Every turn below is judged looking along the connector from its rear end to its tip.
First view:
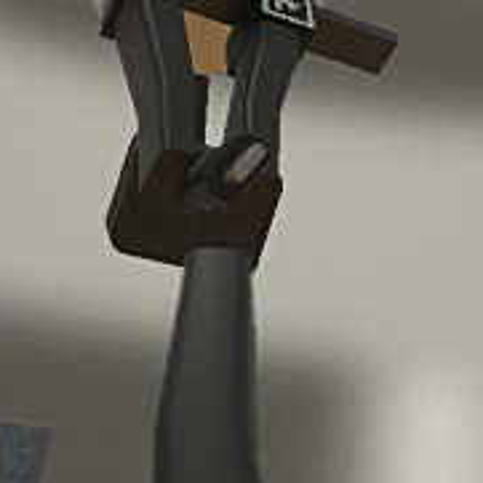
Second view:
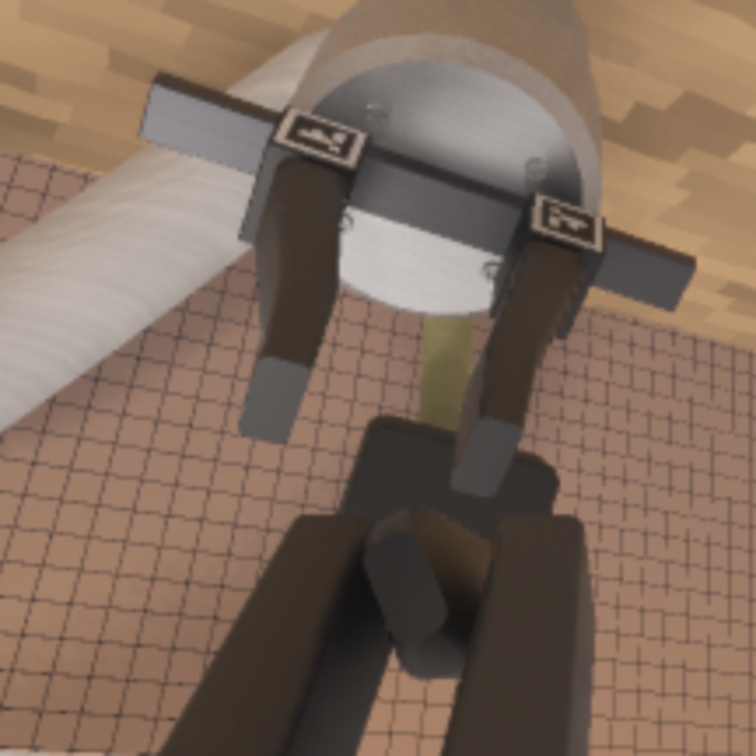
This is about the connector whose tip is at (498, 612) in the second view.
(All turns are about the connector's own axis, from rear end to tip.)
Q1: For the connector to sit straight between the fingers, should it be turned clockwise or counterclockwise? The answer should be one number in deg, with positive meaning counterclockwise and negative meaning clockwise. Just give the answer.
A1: -26.9
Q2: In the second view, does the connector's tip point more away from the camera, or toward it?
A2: Away
